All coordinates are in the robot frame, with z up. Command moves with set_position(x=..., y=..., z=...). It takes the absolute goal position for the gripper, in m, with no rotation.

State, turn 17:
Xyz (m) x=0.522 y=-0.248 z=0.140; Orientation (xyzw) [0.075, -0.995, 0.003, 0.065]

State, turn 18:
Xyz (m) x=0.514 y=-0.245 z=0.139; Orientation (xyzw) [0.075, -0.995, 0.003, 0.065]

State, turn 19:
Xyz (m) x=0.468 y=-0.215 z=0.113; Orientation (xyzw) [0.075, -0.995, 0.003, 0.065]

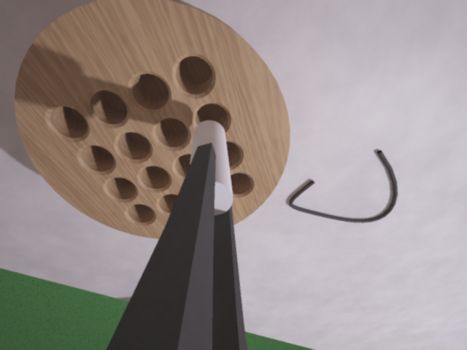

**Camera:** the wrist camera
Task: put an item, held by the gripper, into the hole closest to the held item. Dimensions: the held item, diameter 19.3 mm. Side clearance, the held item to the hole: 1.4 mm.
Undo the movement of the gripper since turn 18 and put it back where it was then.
set_position(x=0.514, y=-0.245, z=0.139)
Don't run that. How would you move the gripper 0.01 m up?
set_position(x=0.468, y=-0.215, z=0.123)
